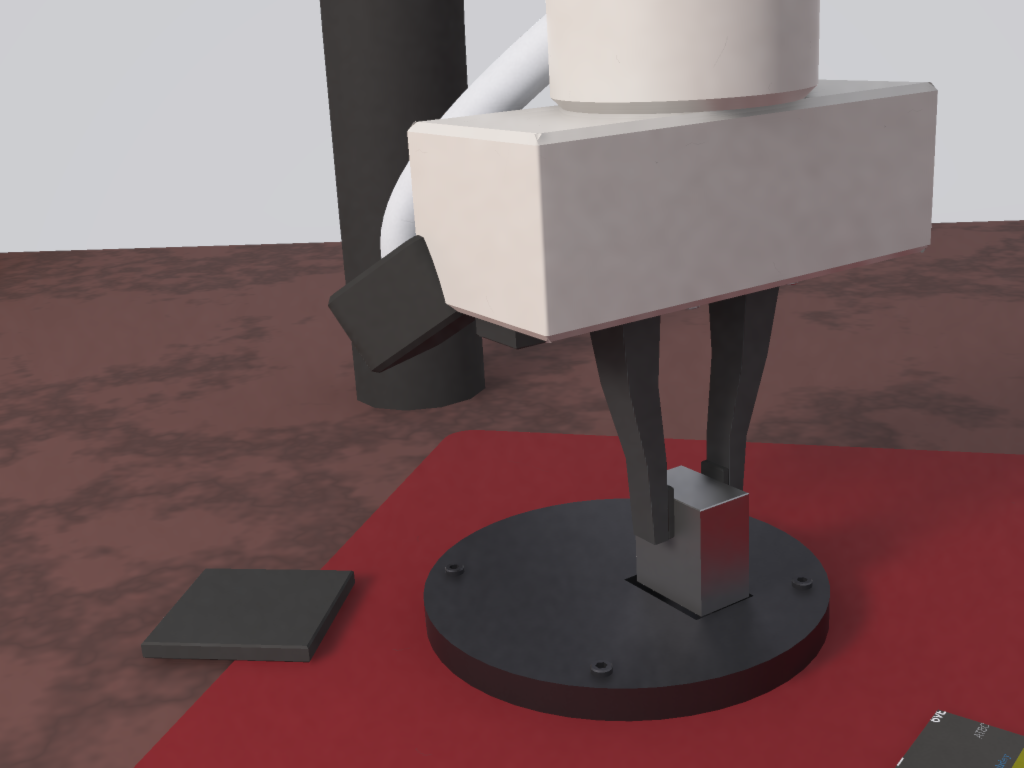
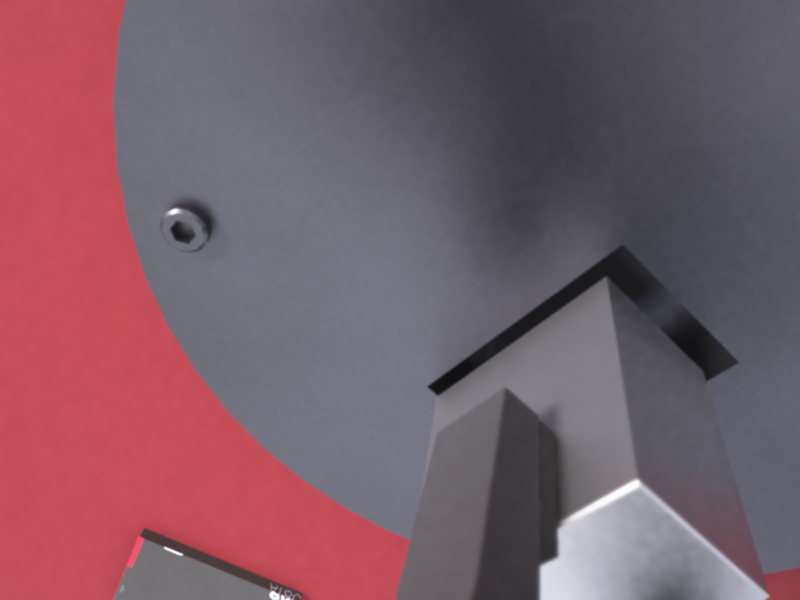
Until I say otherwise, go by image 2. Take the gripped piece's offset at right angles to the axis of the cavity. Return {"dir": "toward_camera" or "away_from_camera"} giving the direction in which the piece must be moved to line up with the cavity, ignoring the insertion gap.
{"dir": "toward_camera"}
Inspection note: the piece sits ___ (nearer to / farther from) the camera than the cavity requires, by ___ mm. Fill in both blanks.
Farther from, 1 mm
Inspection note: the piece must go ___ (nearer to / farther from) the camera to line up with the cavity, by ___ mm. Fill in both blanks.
Nearer to, 1 mm
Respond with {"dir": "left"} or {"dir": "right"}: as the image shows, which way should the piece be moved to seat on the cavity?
{"dir": "right"}
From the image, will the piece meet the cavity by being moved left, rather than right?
No
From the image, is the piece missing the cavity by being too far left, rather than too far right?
Yes
